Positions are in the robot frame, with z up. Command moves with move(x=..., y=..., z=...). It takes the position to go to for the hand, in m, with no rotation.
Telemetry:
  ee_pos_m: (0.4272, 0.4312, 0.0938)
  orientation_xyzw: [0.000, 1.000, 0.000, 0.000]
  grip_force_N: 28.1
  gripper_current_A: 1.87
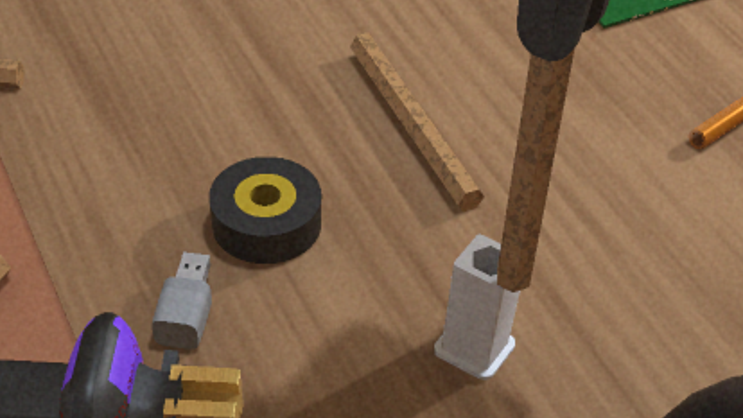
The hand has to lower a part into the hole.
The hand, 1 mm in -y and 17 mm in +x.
move(x=0.4442, y=0.4302, z=0.0938)

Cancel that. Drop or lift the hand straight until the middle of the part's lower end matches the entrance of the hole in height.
move(x=0.4272, y=0.4312, z=0.0914)
